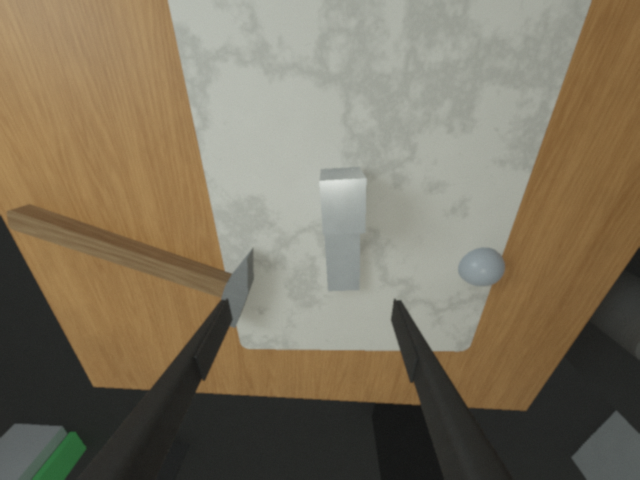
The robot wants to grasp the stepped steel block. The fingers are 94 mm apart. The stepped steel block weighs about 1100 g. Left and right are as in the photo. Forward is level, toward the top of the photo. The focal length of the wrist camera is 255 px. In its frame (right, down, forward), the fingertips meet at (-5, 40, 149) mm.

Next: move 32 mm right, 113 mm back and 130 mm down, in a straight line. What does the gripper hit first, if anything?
Nothing

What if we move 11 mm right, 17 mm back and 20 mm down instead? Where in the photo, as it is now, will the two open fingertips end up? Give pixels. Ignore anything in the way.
(259, 308) and (397, 309)

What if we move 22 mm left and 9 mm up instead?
(186, 319) and (355, 320)
